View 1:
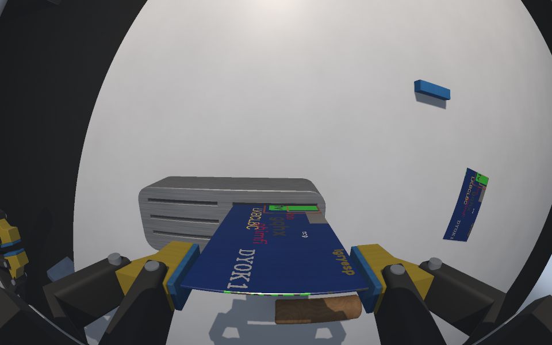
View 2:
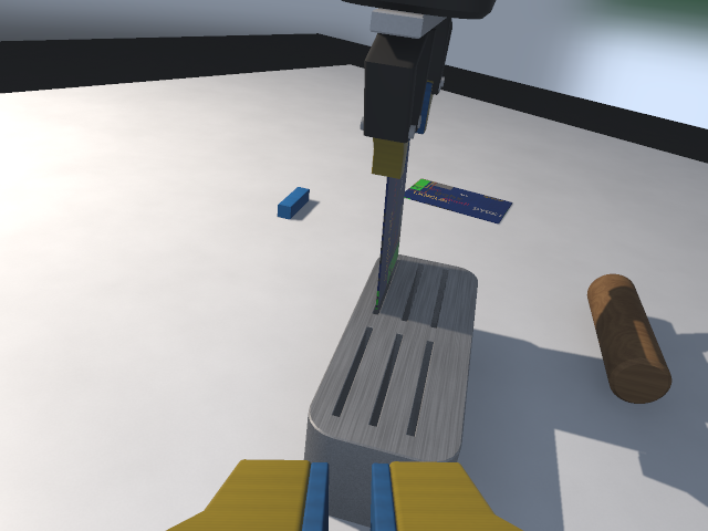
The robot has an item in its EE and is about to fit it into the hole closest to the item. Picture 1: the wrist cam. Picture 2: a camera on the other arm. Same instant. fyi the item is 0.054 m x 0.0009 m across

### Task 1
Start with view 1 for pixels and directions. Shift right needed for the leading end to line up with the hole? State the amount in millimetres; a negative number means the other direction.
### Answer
0
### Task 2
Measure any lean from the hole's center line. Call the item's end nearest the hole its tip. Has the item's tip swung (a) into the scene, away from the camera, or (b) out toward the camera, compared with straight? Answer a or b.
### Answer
a
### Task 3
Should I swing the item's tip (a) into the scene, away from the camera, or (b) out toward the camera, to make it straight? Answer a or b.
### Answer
b
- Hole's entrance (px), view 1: (274, 205)
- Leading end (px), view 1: (275, 206)
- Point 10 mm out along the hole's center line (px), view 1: (274, 211)
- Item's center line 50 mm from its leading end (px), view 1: (275, 239)
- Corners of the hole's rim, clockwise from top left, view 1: (232, 202), (317, 203), (317, 207), (232, 206)
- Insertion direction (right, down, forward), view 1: [0.00, -0.20, 0.98]
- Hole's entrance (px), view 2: (387, 283)
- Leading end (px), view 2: (387, 280)
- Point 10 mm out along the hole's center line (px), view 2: (390, 266)
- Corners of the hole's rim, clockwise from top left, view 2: (394, 258), (399, 259), (378, 314), (372, 313)
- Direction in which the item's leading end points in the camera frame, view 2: [-0.05, 0.88, 0.48]
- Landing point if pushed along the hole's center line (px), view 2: (387, 283)
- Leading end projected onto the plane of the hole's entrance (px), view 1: (275, 205)
